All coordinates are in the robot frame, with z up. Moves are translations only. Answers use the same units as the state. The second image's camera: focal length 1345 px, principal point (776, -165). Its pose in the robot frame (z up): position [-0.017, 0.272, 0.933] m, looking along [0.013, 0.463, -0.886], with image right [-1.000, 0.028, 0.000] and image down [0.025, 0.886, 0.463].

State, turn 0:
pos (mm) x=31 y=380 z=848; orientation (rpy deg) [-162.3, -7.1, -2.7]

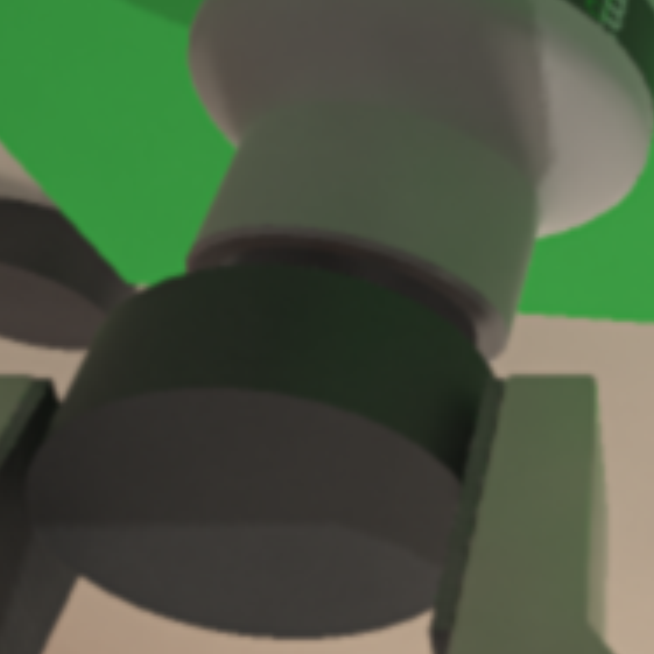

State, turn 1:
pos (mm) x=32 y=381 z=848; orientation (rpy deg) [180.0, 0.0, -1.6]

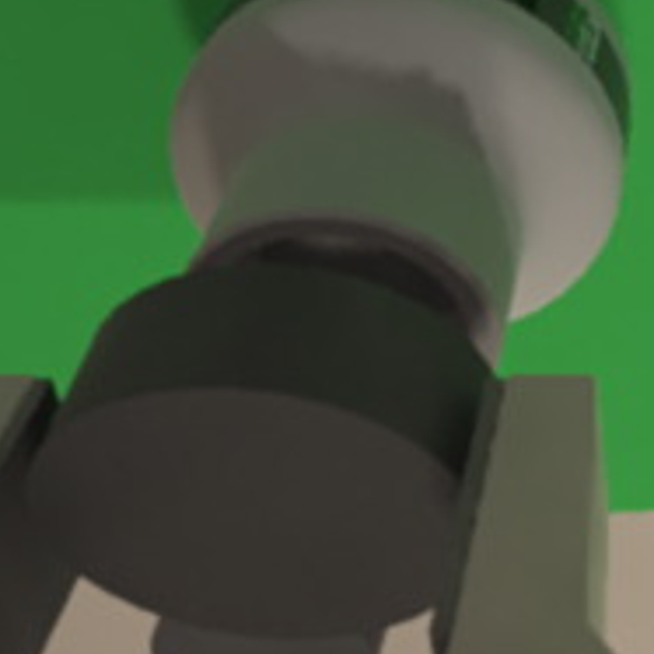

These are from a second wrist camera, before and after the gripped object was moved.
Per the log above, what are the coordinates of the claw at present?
x=32 y=381 z=848
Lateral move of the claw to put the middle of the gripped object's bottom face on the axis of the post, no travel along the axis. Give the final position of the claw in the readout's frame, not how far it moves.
x=31 y=383 z=848
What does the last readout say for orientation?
[180.0, 0.0, -1.6]
